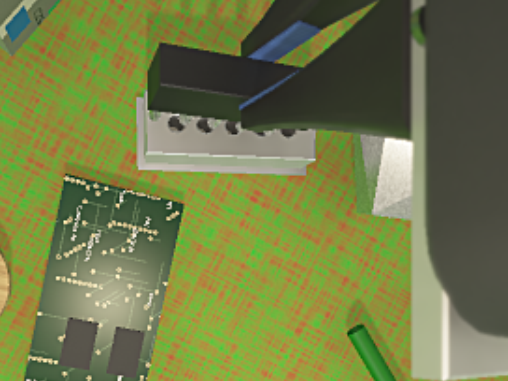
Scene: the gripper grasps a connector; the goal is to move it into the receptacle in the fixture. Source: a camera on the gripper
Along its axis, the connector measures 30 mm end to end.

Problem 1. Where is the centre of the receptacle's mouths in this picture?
[233, 126]

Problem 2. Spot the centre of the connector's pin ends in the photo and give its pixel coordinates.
[213, 122]

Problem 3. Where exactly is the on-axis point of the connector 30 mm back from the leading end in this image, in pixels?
[252, 78]

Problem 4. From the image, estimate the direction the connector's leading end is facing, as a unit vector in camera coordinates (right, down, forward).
[-0.35, 0.00, 0.94]

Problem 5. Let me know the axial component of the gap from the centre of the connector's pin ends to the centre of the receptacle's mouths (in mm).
4.7 mm

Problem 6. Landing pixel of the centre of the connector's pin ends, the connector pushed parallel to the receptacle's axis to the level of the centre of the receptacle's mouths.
[210, 126]

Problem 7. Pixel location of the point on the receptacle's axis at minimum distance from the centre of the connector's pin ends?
[236, 122]

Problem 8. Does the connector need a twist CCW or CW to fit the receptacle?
It needs a 1.8° twist CCW.

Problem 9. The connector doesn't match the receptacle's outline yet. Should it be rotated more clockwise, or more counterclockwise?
It should be rotated more counterclockwise.

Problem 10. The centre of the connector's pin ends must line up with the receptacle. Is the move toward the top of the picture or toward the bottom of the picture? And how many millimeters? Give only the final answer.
up, 0.5 mm

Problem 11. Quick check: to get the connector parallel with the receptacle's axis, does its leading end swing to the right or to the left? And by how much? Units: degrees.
right, 8.4°

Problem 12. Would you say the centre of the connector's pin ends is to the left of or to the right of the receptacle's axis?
left

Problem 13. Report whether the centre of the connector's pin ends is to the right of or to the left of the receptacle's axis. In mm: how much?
left, 6.5 mm
